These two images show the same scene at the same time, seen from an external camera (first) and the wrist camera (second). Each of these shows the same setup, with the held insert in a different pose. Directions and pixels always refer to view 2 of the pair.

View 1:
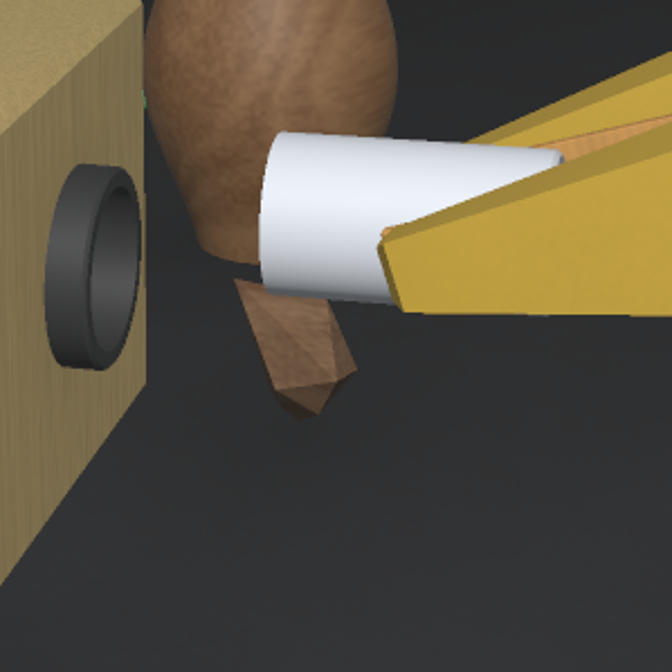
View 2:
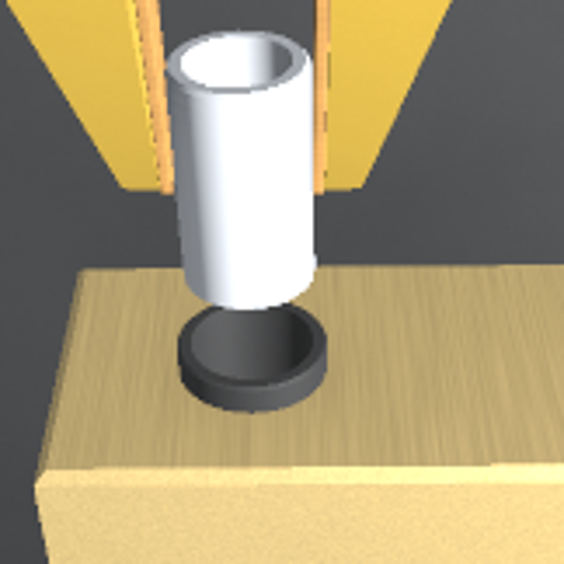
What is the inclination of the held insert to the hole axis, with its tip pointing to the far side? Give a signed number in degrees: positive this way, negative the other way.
0
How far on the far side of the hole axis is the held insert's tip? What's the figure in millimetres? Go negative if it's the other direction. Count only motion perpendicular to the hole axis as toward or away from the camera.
-8
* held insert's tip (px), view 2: (249, 269)
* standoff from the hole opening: 18 mm

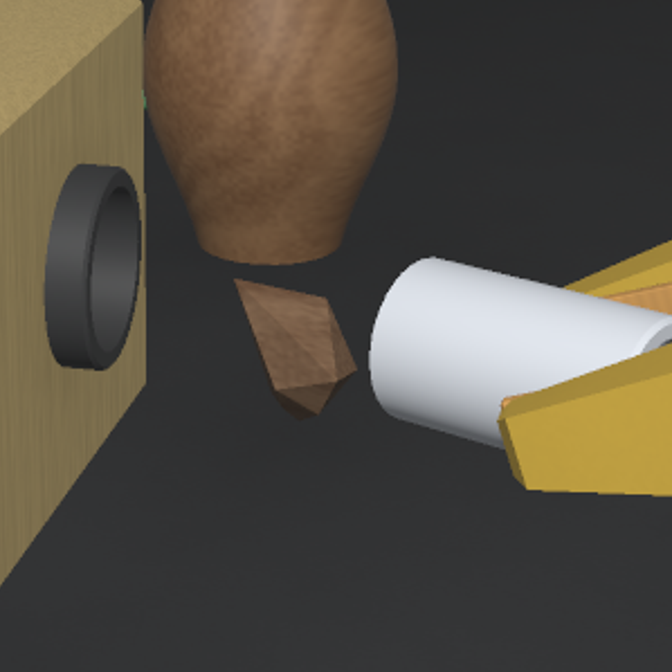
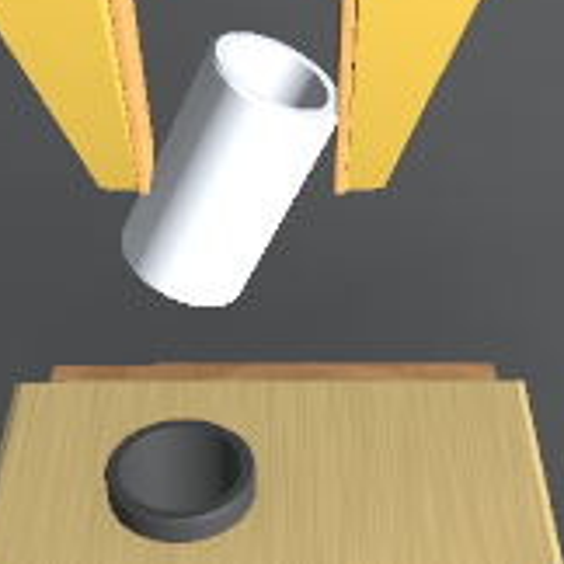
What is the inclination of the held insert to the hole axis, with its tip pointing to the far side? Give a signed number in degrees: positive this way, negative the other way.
5
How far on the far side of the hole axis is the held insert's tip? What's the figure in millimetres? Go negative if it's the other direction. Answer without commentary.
4
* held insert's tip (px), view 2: (182, 260)
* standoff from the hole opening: 33 mm
